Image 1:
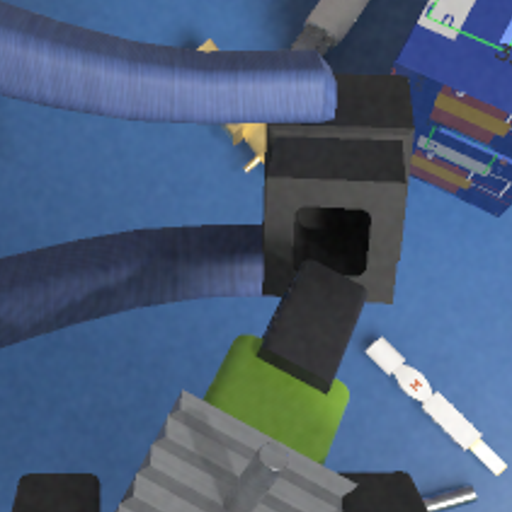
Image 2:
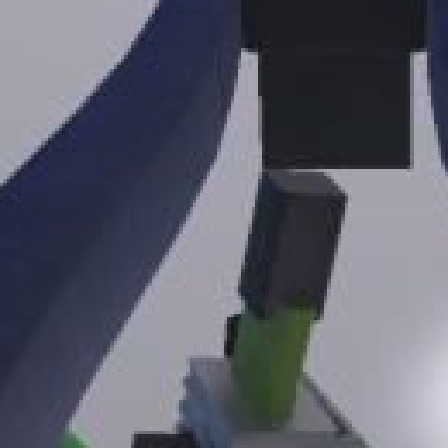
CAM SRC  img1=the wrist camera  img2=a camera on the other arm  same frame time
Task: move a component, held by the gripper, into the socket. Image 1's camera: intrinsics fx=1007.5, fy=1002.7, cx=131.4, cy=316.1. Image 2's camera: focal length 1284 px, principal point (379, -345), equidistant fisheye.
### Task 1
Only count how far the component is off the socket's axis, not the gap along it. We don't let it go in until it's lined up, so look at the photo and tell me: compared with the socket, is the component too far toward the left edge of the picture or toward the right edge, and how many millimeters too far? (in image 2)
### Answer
Toward the left edge, 4.3 mm
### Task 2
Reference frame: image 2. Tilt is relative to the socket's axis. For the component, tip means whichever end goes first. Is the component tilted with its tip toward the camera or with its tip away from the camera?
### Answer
It's tilted 12.5° with its tip away from the camera.
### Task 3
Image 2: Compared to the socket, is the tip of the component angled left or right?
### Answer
Right.
